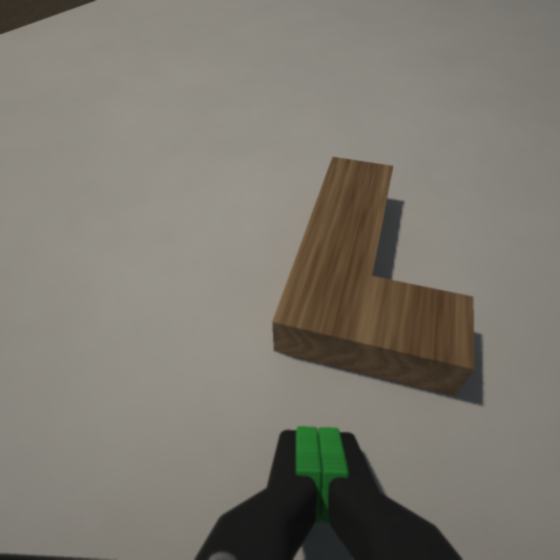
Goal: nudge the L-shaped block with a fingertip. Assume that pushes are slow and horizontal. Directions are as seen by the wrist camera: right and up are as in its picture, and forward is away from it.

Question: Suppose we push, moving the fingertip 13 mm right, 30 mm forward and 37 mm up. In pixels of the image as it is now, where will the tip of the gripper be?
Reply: (345, 317)

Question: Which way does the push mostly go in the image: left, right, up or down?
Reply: up

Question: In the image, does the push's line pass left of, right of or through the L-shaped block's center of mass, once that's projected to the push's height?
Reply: Through it

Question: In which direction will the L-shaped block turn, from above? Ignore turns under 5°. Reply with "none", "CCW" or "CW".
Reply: none
